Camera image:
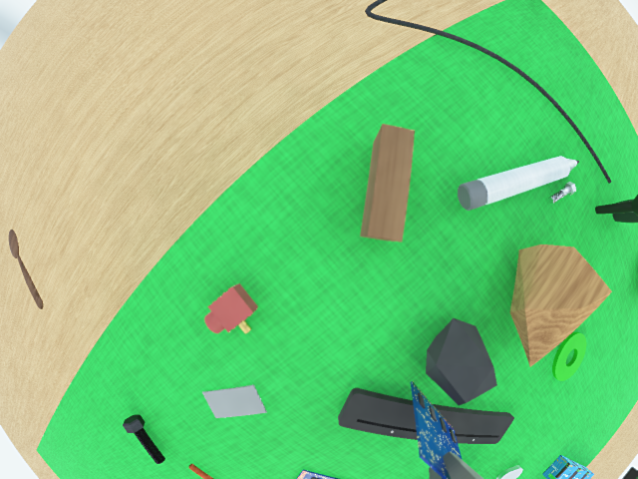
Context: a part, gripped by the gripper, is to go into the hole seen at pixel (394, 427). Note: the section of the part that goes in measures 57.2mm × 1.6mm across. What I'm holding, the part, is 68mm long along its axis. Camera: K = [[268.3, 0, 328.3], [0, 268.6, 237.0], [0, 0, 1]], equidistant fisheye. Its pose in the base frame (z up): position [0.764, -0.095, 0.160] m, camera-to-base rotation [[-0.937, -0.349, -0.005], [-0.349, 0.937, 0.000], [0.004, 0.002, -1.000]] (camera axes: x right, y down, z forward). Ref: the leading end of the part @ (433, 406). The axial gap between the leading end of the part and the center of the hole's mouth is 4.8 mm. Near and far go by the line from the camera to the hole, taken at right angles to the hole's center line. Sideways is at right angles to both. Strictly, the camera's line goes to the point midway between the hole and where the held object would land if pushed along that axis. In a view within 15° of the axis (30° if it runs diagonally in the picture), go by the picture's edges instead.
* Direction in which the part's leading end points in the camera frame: [0.20, -0.02, 0.98]
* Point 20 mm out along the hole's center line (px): (400, 445)
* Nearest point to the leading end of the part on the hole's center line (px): (396, 431)
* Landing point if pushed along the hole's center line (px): (431, 403)
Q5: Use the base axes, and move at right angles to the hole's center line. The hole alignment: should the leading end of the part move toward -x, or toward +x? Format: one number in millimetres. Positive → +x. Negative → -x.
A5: +16.4
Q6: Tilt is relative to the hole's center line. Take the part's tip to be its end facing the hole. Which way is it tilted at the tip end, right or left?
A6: right
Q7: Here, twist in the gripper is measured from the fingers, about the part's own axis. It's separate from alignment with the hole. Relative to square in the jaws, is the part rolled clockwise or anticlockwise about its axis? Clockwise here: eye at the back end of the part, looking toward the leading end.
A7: Clockwise
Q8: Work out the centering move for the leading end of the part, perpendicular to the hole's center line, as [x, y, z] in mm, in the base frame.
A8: [16.4, 26.4, 0.0]
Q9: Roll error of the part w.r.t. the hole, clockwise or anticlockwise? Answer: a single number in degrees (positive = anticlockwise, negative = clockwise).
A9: -30
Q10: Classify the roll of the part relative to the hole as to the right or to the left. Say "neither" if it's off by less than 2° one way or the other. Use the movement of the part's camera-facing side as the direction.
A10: Right
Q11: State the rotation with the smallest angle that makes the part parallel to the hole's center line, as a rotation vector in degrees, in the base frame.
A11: [5, -11, 0]
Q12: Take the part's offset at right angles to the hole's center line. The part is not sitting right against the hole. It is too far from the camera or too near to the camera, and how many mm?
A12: Too near to the camera, by 6.6 mm.
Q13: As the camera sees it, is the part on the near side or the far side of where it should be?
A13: the near side
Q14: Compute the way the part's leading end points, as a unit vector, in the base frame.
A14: [-0.18, -0.09, -0.98]
